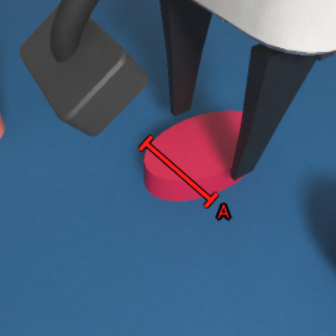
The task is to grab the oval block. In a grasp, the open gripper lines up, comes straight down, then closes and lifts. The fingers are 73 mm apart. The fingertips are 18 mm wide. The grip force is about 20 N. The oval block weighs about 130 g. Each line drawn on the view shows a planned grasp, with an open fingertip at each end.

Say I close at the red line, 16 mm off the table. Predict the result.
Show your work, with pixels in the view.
Open fingertips: [145, 143] and [211, 200]
Way in: clear.
The fingers overlap it by 12 mm from their tips.
Width at the pads: 54 mm
Once gripped, the pads press on it about 15° from head-on.
Weight: about 130 g
Center of mass: [205, 153], 32 mm horizontally from the middle of where it's gripped
The pads can hold that.
Answer: It's held firmly, and lifts cleanly.
